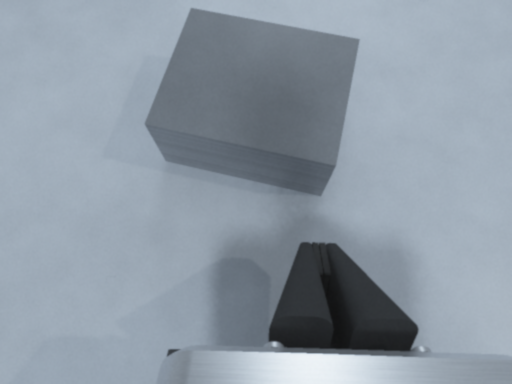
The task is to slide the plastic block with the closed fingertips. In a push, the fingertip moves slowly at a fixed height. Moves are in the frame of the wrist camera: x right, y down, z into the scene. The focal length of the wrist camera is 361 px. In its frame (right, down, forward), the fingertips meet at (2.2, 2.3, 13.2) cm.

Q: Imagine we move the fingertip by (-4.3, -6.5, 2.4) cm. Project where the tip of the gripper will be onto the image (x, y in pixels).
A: (206, 96)

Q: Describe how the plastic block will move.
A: It slides, and turns clockwise by about 25° (seen from above).

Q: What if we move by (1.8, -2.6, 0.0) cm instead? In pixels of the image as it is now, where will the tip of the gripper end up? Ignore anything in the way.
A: (364, 184)

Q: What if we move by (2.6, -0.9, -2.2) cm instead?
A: (414, 239)

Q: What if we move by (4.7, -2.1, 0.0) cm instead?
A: (445, 199)
